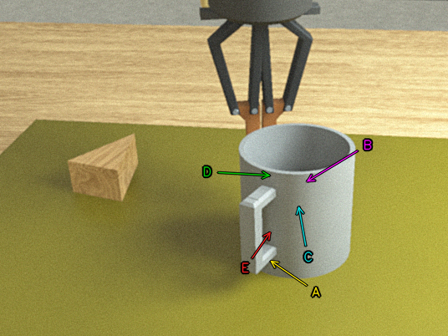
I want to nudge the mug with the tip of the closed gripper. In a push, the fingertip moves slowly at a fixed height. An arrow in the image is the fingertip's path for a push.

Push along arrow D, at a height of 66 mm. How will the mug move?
It slides along with almost no turn.
